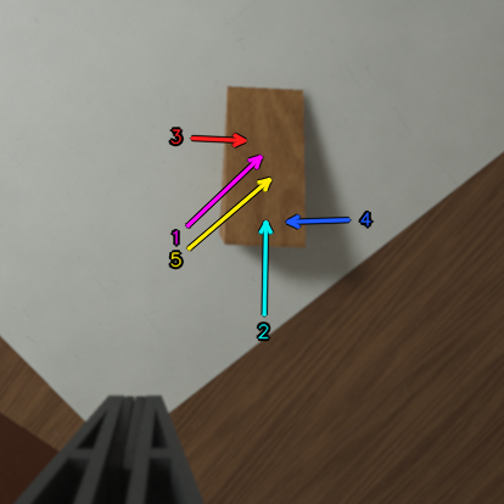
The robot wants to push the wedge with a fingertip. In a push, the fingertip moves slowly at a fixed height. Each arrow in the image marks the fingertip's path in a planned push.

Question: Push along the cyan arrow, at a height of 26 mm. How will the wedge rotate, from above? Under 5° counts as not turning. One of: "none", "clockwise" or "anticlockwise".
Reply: none

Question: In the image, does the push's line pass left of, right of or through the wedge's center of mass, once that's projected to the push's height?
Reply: Through it

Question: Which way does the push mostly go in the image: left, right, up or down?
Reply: up

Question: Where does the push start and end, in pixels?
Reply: From (264, 314) to (265, 222)
